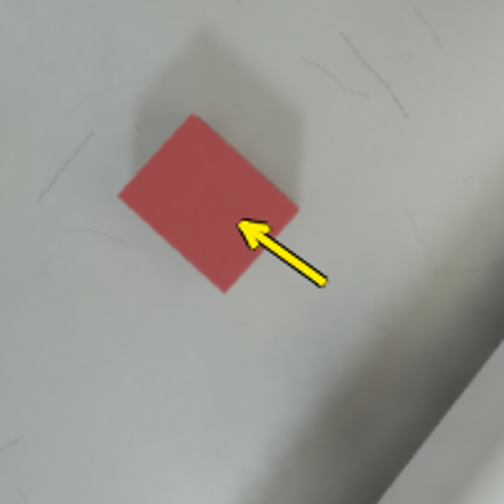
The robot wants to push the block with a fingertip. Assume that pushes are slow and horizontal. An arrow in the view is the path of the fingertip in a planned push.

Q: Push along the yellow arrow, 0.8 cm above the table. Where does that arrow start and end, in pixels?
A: From [322, 281] to [243, 225]

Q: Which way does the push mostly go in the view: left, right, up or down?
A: left

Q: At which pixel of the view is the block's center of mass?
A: [211, 201]

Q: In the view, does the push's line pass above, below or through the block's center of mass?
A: Through it

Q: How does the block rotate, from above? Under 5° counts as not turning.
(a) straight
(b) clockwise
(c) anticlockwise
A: a
